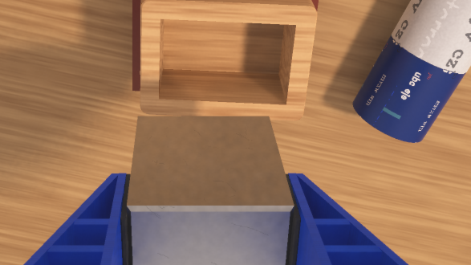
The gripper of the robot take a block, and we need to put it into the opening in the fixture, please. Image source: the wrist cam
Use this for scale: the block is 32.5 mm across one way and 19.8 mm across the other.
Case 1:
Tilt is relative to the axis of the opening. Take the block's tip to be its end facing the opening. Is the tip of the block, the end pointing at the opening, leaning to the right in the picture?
No

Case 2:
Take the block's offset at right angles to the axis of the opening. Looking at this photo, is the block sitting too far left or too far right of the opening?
It's sitting too far left.

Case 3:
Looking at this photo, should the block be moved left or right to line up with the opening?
It should be moved right.

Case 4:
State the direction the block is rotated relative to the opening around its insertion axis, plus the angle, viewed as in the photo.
counterclockwise, 2°

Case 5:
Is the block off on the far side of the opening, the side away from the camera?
Yes
